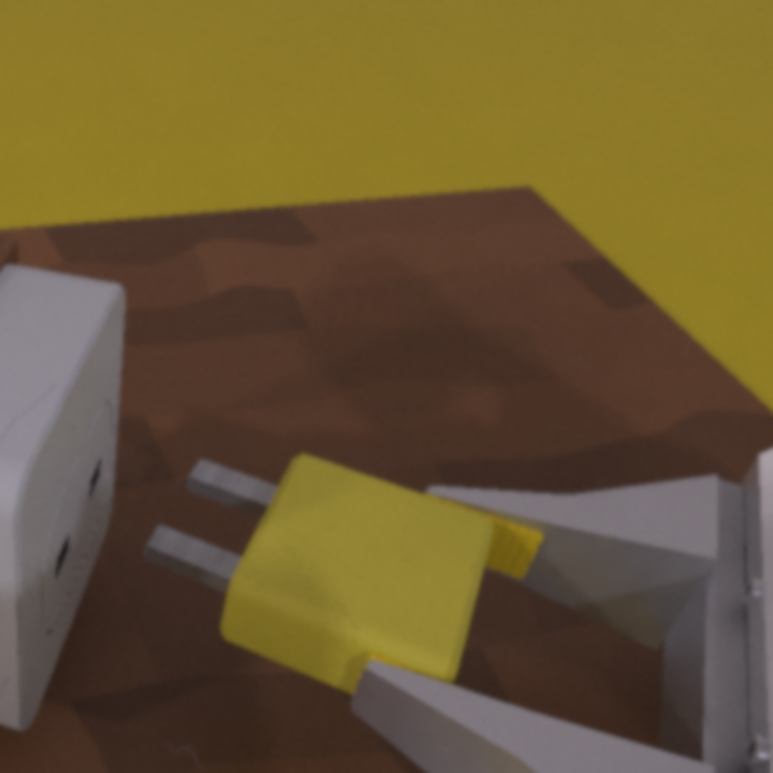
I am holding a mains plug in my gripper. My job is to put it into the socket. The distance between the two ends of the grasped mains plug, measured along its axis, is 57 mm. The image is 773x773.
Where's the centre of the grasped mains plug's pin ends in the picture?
(172, 506)
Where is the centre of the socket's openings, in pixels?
(79, 515)
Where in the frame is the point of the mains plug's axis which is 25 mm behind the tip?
(292, 552)
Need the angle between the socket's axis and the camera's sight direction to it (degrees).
79.4
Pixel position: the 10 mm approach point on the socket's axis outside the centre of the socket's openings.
(127, 527)
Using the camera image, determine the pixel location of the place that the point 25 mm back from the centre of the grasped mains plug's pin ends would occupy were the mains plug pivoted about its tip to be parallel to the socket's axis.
(297, 537)
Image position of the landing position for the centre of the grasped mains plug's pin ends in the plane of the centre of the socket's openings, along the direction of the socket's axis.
(93, 486)
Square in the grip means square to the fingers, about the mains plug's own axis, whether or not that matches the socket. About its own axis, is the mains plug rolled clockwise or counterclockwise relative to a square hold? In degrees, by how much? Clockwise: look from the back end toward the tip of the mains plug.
0.0°
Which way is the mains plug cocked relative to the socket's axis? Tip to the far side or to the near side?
far side
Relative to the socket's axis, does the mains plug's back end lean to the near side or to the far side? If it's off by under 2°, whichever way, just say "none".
near side
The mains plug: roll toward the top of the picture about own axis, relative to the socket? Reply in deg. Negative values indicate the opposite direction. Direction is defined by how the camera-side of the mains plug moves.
+2.2
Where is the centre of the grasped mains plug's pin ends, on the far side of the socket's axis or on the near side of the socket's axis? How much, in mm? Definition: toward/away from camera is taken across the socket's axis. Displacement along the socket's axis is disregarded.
Can't tell exactly from this view: probably between 0.0 mm and 12.0 mm to the far side. I'd look again from closer, or from another side.
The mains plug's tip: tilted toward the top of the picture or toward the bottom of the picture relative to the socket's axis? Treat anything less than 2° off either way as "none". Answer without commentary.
up
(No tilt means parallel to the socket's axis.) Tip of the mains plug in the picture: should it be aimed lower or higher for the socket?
lower
